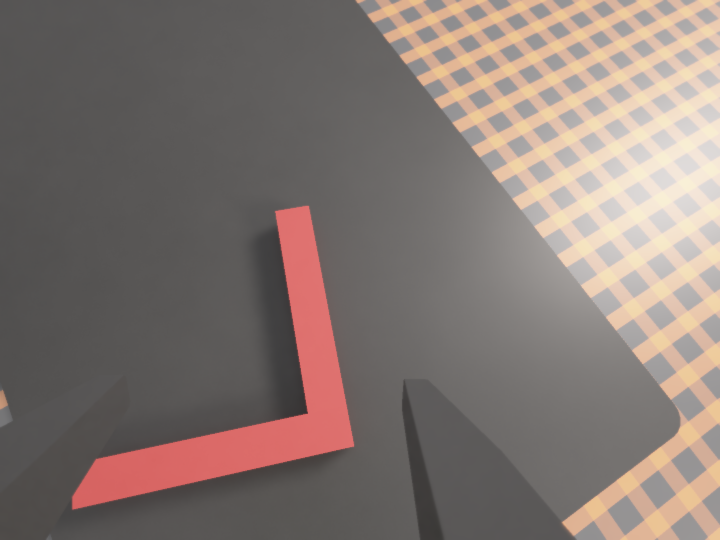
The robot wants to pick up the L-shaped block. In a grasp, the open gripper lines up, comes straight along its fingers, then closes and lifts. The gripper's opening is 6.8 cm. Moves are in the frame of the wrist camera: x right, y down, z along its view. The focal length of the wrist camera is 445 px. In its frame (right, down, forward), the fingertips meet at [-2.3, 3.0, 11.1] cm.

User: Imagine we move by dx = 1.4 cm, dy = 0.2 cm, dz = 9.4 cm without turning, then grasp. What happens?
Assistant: It's held firmly, and lifts cleanly.

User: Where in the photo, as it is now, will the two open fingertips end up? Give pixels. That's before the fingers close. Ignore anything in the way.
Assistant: [266, 338] and [414, 340]

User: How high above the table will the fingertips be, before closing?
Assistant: 0.9 cm
